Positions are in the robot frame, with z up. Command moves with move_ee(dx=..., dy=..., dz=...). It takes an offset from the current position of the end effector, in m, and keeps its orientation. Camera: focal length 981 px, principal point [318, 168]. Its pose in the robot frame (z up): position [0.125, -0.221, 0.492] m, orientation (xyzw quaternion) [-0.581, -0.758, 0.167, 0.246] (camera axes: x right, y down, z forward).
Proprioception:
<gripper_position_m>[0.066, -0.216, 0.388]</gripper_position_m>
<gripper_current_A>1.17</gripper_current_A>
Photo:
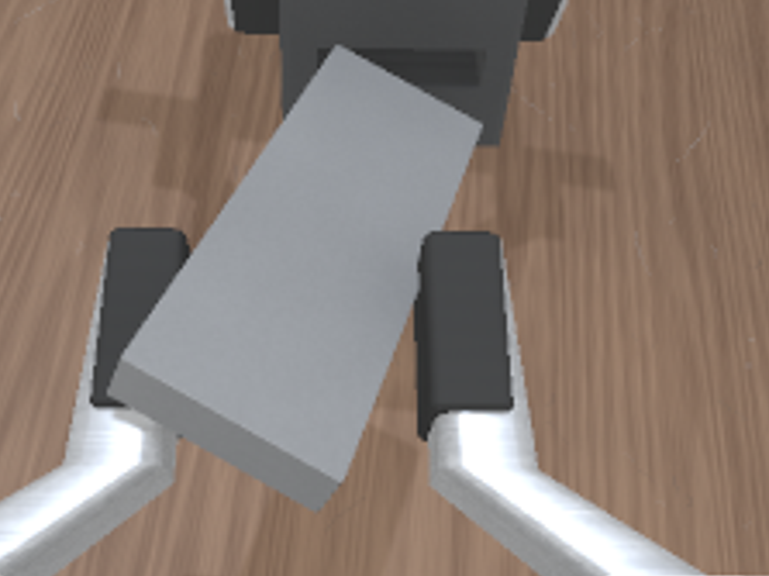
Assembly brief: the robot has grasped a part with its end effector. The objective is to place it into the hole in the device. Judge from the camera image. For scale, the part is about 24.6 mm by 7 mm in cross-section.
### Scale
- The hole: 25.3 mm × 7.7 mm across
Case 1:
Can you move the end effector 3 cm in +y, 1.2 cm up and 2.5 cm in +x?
move_ee(dx=0.025, dy=0.030, dz=0.012)
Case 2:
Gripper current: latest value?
1.17 A
